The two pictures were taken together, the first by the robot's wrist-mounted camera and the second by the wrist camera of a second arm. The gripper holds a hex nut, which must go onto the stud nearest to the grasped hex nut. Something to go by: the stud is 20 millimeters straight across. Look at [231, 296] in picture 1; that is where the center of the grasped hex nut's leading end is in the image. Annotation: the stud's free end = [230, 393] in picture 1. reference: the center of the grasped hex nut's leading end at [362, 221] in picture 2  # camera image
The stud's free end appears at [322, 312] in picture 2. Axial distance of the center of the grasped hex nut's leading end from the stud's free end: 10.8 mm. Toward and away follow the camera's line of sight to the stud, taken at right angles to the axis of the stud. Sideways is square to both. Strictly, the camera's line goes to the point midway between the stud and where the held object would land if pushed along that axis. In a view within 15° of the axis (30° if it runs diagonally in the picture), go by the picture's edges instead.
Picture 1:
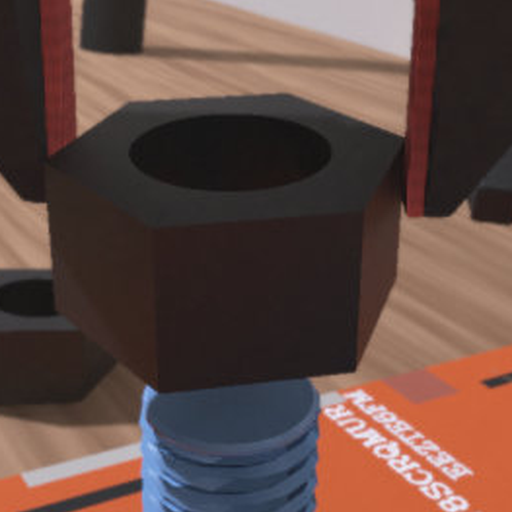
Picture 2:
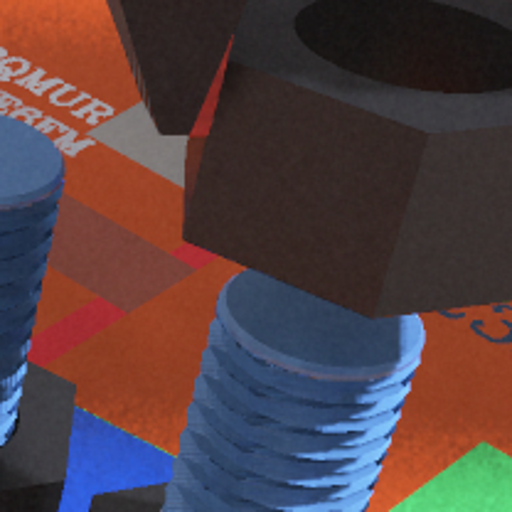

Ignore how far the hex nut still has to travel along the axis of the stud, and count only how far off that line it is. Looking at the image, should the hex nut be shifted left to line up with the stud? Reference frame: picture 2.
Yes
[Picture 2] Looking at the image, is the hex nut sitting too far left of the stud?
No
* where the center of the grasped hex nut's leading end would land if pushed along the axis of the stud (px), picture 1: [230, 383]
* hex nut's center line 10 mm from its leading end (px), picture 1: [231, 211]
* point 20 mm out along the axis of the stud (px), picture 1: [232, 223]
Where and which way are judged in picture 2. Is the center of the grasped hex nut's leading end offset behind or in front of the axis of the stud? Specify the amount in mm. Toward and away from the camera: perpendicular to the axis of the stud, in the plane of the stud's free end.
1.5 mm in front
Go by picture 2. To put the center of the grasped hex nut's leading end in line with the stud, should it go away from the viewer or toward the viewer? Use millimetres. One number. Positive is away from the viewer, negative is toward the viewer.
1.5
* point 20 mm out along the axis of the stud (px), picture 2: [382, 119]
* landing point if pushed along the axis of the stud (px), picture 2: [330, 322]
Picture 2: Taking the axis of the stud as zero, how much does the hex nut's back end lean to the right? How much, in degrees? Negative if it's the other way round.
-1
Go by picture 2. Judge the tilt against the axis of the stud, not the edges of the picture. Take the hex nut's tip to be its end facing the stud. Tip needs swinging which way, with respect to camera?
Away from the camera.
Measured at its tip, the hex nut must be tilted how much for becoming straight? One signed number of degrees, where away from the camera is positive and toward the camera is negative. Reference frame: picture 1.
-3°
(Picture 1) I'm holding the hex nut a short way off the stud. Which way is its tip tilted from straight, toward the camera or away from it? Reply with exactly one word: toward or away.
away
